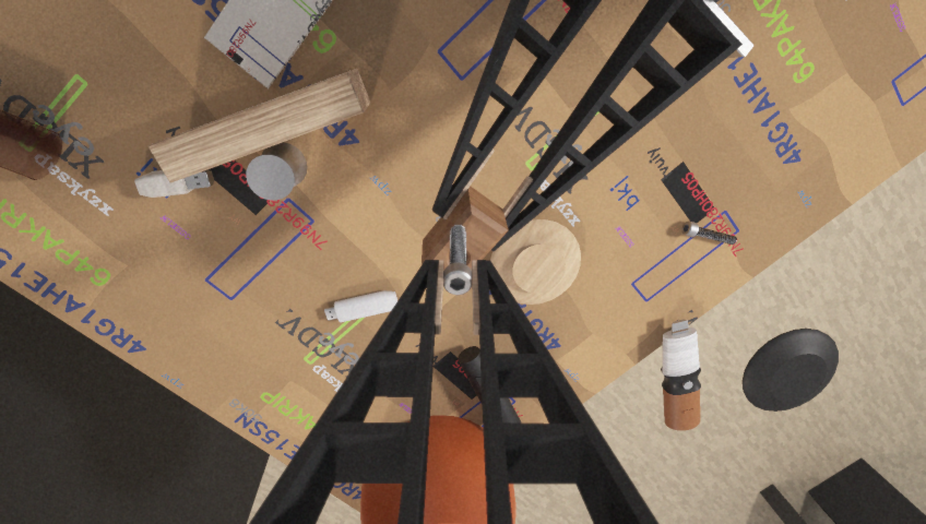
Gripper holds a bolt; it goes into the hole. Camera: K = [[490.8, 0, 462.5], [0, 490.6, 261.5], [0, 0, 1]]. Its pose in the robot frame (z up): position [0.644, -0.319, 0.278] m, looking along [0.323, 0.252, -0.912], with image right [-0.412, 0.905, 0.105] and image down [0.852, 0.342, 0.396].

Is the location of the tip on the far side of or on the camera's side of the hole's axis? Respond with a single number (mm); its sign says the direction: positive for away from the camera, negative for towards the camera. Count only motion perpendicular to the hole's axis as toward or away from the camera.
-12
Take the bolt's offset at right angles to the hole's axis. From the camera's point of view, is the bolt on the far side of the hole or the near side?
The near side
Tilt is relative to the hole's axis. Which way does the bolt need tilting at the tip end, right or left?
Left
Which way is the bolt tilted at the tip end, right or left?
Right
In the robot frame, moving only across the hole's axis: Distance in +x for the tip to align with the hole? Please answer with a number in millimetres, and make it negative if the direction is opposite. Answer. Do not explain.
+11
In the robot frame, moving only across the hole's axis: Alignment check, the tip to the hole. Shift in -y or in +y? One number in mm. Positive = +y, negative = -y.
+5
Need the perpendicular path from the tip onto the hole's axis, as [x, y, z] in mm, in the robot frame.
[11.0, 5.3, -1.6]
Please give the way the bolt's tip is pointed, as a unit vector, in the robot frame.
[-0.17, 0.03, -0.98]
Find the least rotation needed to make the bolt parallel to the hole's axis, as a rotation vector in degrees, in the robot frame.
[-2, -2, 0]
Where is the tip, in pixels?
(458,231)
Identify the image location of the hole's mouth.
(458,258)
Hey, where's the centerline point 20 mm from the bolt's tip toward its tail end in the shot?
(457,258)
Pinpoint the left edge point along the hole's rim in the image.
(448,259)
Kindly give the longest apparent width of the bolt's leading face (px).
15
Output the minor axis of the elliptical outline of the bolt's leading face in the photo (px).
13
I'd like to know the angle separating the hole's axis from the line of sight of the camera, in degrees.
31
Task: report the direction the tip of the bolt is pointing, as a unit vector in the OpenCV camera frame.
[0.00, -0.53, 0.85]
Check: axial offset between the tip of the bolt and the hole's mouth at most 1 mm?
Yes
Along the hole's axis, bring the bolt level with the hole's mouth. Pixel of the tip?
(458,230)
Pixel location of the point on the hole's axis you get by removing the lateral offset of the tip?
(458,259)
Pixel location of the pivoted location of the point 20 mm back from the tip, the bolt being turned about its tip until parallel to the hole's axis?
(460,258)
